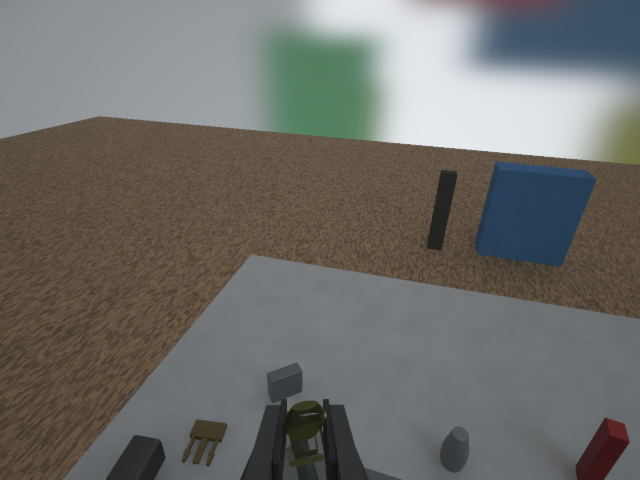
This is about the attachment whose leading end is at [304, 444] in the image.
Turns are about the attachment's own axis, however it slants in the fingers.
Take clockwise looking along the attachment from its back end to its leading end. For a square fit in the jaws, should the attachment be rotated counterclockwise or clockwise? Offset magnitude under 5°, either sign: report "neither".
clockwise
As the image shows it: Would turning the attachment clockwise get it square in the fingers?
yes
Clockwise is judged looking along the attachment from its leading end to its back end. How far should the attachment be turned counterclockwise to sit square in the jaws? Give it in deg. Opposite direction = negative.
+10
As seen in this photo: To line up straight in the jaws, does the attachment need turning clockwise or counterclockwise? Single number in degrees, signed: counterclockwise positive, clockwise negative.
-10
